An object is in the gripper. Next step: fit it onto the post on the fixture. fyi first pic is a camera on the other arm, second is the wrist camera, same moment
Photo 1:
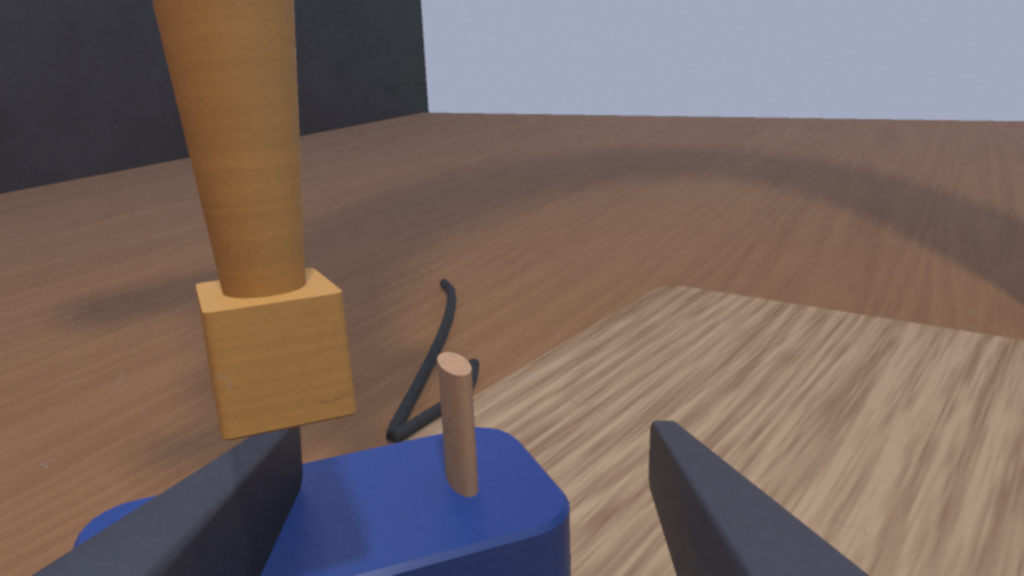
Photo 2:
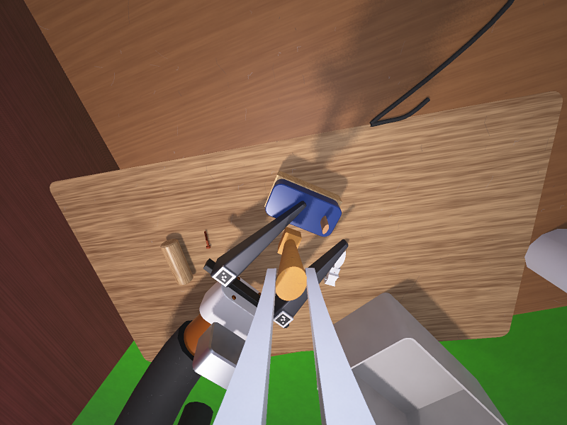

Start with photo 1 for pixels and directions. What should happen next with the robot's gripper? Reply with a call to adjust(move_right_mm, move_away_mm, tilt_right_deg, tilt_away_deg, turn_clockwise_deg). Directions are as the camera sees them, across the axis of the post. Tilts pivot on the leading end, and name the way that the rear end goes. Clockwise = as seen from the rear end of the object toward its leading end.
adjust(24.8, 24.9, 1, -6, 2)
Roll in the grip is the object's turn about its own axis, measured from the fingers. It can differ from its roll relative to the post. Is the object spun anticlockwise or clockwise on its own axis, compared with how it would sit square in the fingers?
clockwise
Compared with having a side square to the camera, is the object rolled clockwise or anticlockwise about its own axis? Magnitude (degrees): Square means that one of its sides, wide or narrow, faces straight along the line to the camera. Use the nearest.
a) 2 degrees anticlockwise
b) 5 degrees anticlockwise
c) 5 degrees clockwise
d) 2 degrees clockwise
b
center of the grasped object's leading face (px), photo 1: (280, 402)
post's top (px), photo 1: (454, 363)
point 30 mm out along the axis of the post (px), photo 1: (442, 181)
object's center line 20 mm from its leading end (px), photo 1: (258, 246)
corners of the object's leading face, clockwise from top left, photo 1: (212, 391), (325, 370), (358, 414), (222, 443)
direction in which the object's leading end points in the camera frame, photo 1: [0.08, 0.98, 0.20]
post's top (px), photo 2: (325, 229)
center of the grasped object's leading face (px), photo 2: (289, 239)
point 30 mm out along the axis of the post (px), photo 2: (329, 245)
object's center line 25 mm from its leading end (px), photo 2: (289, 250)
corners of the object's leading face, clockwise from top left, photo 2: (285, 226), (301, 231), (292, 251), (277, 246)
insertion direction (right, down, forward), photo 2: [0.06, -0.37, 0.93]
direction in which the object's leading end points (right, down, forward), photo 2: [0.01, -0.27, 0.96]
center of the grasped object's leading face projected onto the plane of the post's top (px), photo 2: (289, 235)
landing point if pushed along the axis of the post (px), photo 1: (288, 457)
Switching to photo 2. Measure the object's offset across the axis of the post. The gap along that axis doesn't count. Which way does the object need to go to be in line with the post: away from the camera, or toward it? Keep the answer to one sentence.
It needs to go toward the camera.
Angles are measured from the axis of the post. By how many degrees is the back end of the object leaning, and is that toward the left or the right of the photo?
3°, toward the right.
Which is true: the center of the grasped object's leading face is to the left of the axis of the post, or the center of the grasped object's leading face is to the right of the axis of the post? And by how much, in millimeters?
34.9 mm left
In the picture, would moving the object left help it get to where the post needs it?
No
